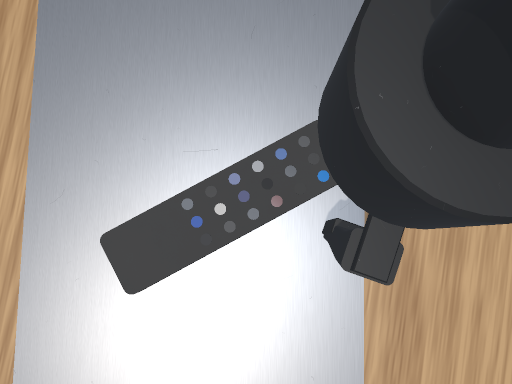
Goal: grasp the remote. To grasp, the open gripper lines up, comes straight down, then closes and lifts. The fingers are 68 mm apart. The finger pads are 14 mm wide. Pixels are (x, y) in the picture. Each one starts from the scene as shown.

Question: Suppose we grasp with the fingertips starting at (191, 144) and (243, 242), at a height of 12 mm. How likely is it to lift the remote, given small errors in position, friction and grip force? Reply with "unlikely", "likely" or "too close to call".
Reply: likely

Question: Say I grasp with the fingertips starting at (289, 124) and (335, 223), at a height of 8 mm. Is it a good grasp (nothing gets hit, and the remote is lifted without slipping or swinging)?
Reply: Yes

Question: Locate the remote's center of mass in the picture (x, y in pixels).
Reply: (227, 206)
